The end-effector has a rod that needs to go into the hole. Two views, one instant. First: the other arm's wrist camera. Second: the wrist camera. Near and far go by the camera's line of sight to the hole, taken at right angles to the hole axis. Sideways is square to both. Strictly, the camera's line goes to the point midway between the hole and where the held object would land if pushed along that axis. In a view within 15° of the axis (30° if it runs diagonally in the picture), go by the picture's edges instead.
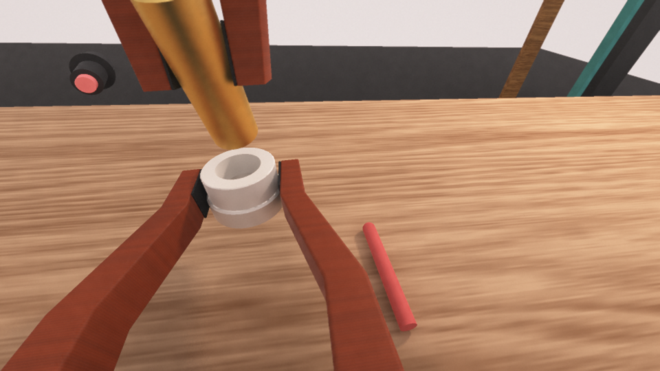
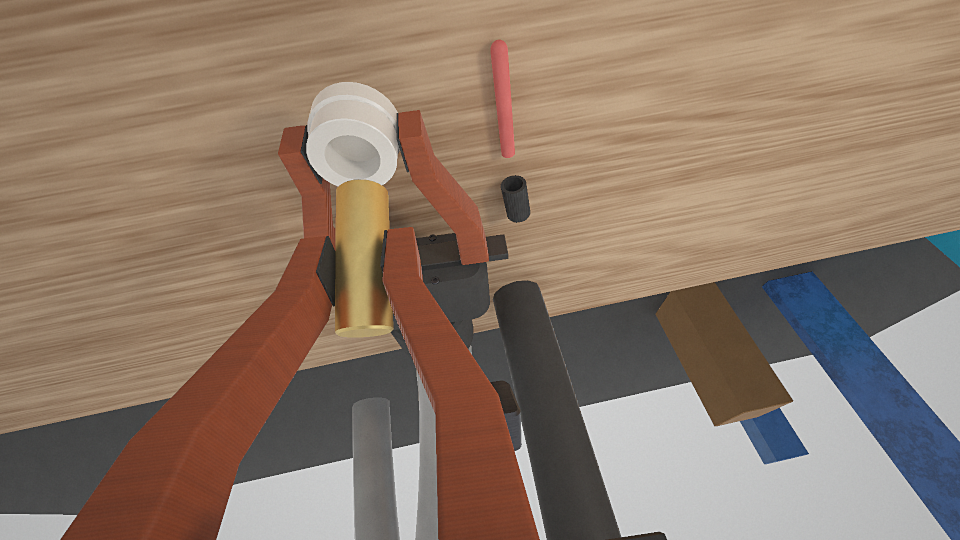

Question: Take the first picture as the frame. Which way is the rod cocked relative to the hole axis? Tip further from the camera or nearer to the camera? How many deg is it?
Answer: 16.7 deg further
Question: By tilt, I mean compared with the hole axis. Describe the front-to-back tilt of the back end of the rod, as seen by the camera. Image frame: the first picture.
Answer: Leaning toward the camera
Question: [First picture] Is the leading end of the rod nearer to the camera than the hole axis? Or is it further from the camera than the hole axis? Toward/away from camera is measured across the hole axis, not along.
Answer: nearer
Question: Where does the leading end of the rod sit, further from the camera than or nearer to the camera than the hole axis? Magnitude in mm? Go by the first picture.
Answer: 3.4 mm nearer
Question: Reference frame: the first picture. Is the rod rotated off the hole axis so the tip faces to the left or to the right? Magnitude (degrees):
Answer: 6.4 deg right
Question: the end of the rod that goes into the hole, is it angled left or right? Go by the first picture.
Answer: right
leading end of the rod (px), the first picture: (236, 134)
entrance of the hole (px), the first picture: (238, 165)
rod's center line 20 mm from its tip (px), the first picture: (217, 94)
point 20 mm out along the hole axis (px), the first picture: (225, 127)
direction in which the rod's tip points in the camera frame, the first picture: [0.02, 0.54, 0.84]
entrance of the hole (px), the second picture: (353, 158)
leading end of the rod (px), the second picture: (362, 191)
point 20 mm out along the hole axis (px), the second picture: (348, 193)
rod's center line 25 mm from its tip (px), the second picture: (363, 253)
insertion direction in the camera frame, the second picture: [-0.12, -0.81, 0.58]
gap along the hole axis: 17.3 mm
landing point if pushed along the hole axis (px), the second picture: (365, 161)
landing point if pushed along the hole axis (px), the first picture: (246, 167)
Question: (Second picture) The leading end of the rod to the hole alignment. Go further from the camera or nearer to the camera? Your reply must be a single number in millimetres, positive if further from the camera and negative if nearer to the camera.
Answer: -0.4
